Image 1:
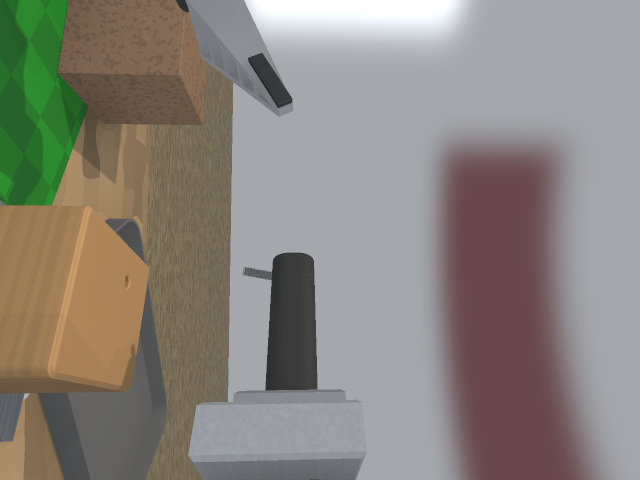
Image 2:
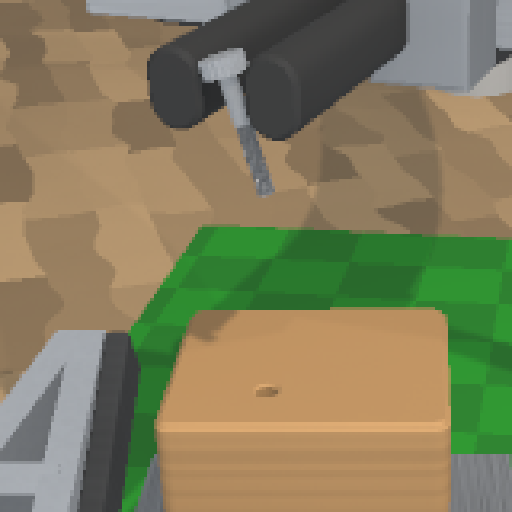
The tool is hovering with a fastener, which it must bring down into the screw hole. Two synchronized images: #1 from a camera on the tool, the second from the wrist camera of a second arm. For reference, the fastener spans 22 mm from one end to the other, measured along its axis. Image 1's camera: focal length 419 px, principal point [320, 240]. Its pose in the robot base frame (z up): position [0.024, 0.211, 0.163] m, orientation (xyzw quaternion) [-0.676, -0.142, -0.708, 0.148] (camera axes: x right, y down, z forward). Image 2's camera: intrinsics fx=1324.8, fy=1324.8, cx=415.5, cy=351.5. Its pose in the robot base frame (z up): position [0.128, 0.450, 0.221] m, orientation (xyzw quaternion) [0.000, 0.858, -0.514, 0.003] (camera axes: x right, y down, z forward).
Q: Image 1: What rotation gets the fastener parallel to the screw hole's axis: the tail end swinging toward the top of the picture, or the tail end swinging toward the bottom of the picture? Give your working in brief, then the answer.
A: Tip at [243, 271]
10 mm back along its center line: [273, 276]
If it were straight, that would be at [274, 270]
The difference has a component of 5.5 px toward the bottom of the picture
At about 3.09 px/mm, that's 5.5 / 3.09 = 1.8 mm
Its tail end leans asin(1.8 / 10) = 10° that way, so its tip points toward the top of the picture
Answer: up
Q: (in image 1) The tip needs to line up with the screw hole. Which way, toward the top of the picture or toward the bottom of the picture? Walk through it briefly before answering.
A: Tip at [243, 271], screw hole at [127, 281]
Gap along the axis ≈ 36.8 mm
Pushed straight in, it lands at [126, 271]
Its miss has a component of 10.6 px toward the top of the picture
Scale that way ≈ 3.15 px/mm
Offset = 10.6 / 3.15 = 3.4 mm
Answer: down
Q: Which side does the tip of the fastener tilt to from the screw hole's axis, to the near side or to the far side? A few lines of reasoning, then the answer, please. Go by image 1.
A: If it were straight, the fastener would be seen about 82° from end-on
It's seen about 95° from end-on
Its tail end leans 95 - 82 = 13° to the far side, so its tip points to the near side
Answer: near side
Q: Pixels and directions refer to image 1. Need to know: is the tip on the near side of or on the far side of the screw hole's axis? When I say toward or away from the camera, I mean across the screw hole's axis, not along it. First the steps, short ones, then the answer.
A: Image 1: tip at [243, 271], screw hole at [127, 281]
Image 2: tip at [266, 193], screw hole at [266, 390]
Let g be the gap along the axis, d the offset away from image 1's camera, and s the offset downward in image 1
s ≈ -3.3 mm
In image 1 it looks 33.6 mm out along the axis: 0.93 g + 0.37 d = 33.6
In image 2 it looks 2.1 mm across the axis (right is positive): -0.98 d - 0.19 s = 2.1
Solving: g = 36.7 mm, d = -1.5 mm
Answer: near side
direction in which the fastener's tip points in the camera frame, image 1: [-0.95, -0.20, -0.25]
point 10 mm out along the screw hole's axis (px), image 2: [263, 338]
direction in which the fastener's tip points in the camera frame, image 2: [0.27, 0.89, 0.36]
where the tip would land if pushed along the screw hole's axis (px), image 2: [279, 398]
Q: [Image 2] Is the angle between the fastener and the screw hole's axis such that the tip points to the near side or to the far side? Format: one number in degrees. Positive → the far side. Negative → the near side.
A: -8
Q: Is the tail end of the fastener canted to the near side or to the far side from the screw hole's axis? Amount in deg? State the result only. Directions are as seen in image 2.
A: far side, 8°
